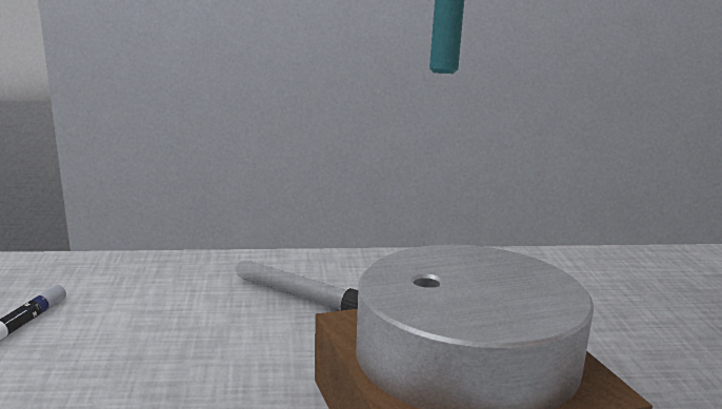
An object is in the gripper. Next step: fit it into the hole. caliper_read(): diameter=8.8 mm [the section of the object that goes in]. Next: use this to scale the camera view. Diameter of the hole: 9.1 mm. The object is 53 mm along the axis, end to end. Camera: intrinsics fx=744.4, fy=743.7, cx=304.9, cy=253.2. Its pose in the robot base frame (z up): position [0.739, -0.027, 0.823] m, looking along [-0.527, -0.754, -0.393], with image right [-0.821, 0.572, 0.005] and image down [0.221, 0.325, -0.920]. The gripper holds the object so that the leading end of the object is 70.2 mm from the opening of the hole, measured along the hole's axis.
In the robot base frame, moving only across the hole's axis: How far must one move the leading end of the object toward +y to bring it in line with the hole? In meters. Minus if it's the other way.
-0.0001
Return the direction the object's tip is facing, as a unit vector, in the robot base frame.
[0.12, 0.11, -0.99]
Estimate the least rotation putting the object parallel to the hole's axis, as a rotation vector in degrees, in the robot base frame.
[-6, 7, 0]
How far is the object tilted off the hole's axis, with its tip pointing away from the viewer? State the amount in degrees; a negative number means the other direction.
-9.2
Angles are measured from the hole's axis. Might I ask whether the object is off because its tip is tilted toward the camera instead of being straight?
Yes
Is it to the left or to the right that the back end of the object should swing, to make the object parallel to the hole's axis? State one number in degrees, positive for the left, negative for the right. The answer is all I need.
0.5
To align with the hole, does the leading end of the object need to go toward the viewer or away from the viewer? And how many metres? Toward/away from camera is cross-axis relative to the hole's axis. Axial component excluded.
0.0000 m
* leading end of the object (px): (443, 73)
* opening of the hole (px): (427, 280)
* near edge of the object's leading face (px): (443, 73)
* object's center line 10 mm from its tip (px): (446, 39)
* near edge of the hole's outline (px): (426, 286)
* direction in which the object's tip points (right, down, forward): [-0.04, 0.97, 0.24]
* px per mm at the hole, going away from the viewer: 1.2
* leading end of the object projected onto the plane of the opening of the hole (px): (427, 280)
